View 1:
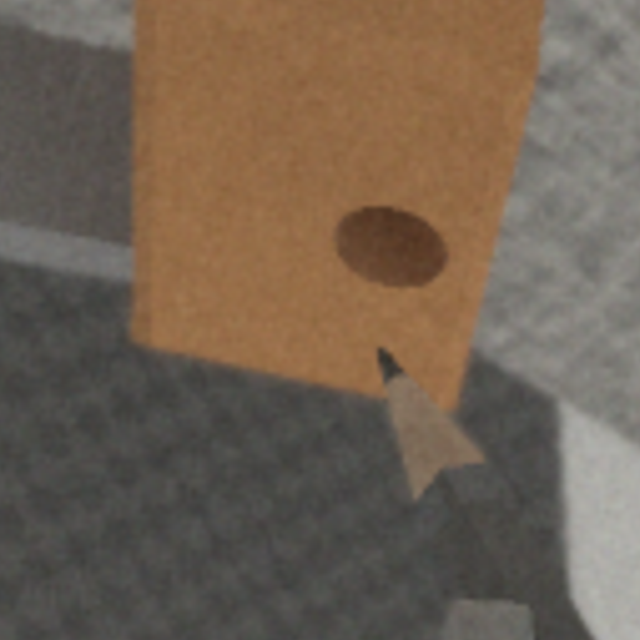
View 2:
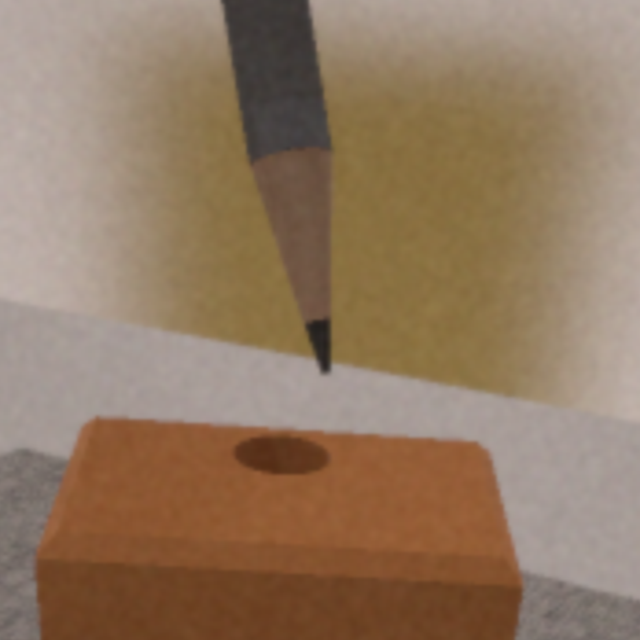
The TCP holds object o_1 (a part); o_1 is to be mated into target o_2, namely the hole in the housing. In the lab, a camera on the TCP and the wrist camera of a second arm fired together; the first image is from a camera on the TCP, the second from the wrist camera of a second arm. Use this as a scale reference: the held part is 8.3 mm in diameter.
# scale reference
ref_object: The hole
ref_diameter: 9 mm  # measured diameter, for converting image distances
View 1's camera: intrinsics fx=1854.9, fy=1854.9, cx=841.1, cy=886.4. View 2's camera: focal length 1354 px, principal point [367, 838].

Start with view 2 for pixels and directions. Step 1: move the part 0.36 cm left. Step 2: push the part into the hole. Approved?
Not yet. Swing the part's tail end 13° right and 25° toward the camera, pivoting on its leading end. Then make that move, and slide it straight in.
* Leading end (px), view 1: [380, 352]
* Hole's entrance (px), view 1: [391, 248]
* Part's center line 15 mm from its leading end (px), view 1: [449, 477]
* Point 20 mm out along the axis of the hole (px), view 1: [363, 447]
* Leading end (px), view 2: [326, 373]
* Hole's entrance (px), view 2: [282, 454]
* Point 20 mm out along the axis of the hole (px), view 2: [291, 223]
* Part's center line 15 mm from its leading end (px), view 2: [296, 193]
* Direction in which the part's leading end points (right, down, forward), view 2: [0.16, 0.96, 0.23]
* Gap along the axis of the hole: 0.76 cm
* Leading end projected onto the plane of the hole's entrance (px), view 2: [321, 455]
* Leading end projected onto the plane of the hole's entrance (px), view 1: [390, 280]
